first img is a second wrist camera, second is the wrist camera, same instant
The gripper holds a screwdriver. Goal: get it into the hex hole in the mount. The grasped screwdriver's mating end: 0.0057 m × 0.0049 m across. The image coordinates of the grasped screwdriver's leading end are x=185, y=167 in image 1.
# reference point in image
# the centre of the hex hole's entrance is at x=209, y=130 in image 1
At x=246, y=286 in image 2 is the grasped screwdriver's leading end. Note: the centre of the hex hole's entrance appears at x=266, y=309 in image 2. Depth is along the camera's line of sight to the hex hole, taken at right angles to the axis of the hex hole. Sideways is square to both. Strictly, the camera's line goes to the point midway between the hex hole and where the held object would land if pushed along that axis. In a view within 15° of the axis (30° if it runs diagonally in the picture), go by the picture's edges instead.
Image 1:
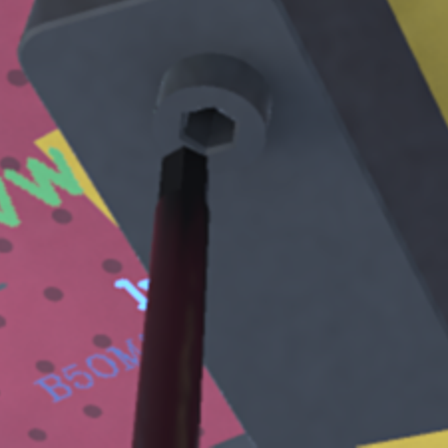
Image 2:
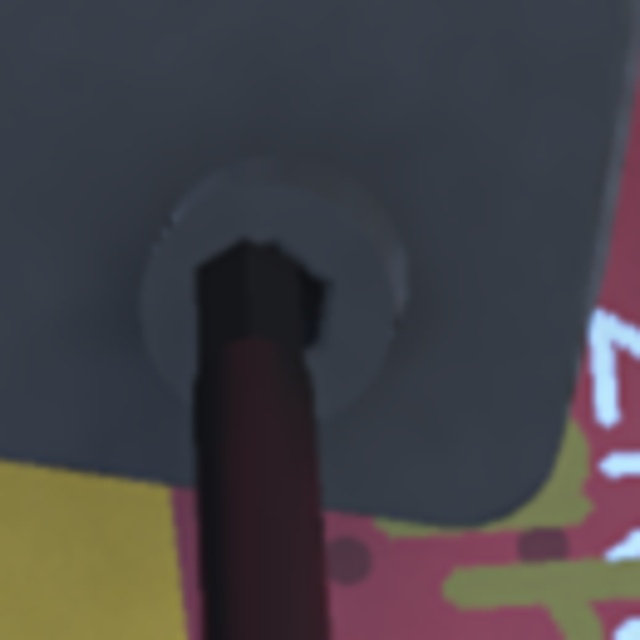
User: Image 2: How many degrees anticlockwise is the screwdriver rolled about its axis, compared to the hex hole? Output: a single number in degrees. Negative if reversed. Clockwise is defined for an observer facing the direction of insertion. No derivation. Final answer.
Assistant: +9.4
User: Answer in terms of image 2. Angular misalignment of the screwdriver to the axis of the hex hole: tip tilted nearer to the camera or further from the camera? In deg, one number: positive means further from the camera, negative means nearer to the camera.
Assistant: -8.2
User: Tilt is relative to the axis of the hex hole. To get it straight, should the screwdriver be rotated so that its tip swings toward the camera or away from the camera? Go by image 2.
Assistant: Away from the camera
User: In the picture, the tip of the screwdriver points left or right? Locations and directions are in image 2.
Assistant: left
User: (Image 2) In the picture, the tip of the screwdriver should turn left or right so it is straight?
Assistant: right
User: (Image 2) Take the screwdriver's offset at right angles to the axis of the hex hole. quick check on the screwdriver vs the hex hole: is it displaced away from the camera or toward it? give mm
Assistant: toward the camera, 2 mm
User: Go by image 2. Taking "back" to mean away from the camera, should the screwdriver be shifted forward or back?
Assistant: back
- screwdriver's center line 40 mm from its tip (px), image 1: x=170, y=384
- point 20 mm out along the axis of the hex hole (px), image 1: x=181, y=262
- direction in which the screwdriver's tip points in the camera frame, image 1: [0.02, -0.35, 0.94]
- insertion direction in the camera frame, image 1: [0.13, -0.57, 0.81]
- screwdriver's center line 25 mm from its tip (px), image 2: x=262, y=565
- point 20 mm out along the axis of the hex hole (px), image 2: x=208, y=434
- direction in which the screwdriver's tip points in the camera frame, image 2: [0.06, -0.62, 0.78]
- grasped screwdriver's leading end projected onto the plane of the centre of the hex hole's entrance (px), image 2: x=259, y=260
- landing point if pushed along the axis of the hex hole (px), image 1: x=191, y=139
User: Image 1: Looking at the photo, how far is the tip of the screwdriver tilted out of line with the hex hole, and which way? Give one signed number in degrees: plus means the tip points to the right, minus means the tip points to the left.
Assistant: -3.9°
